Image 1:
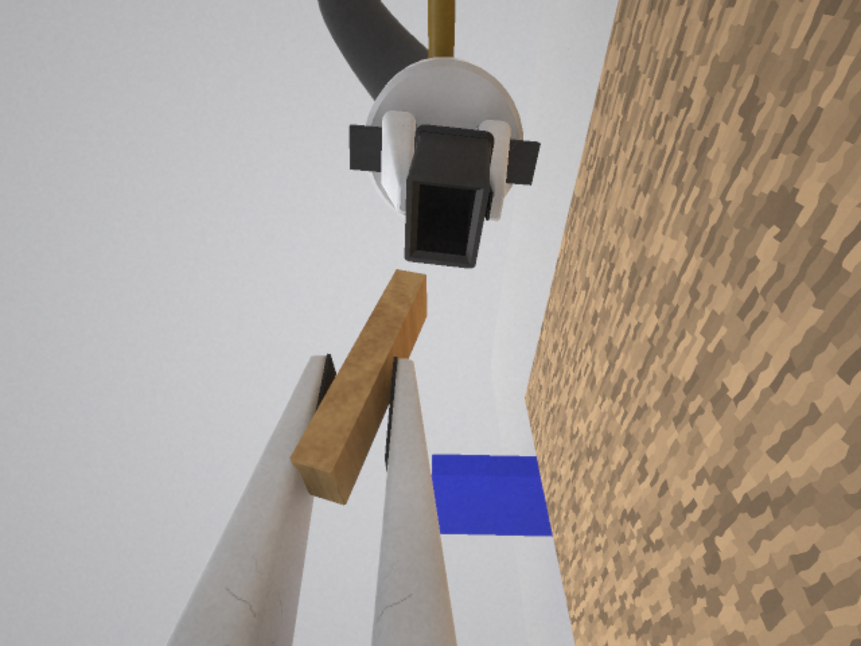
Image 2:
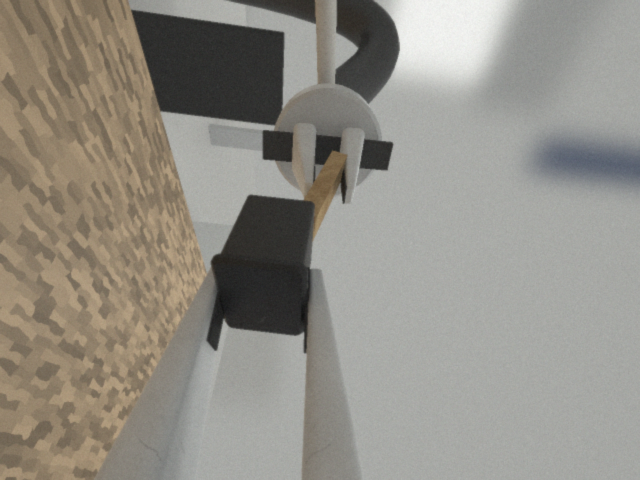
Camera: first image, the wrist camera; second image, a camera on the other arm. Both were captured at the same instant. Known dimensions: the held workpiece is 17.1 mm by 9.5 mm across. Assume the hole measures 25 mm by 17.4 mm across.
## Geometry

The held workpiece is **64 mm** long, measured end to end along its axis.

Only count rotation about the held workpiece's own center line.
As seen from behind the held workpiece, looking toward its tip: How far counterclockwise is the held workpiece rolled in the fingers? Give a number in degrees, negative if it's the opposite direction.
3
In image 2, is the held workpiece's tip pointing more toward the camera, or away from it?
toward
